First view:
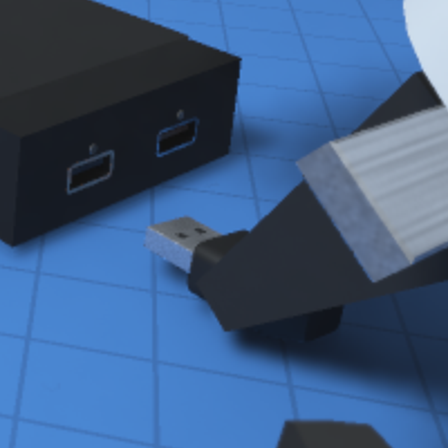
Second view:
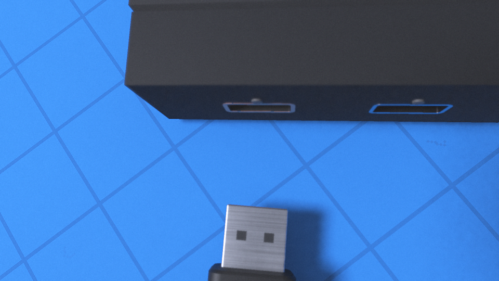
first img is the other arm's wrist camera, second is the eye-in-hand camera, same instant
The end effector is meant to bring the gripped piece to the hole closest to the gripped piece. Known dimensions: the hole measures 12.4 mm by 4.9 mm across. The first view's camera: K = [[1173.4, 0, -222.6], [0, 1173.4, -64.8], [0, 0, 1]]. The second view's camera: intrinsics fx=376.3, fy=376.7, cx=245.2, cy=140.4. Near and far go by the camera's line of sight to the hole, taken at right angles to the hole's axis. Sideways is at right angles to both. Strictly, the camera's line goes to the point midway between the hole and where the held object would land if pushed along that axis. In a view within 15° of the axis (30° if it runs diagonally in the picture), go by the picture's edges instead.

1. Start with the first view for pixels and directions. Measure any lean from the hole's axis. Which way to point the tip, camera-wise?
Toward the camera.
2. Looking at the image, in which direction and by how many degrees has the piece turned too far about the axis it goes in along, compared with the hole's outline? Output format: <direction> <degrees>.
clockwise 6
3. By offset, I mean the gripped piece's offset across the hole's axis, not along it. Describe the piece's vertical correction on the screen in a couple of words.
Move it up
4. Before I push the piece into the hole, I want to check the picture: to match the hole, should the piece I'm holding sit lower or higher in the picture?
higher
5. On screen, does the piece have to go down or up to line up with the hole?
Up
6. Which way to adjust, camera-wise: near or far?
Near.
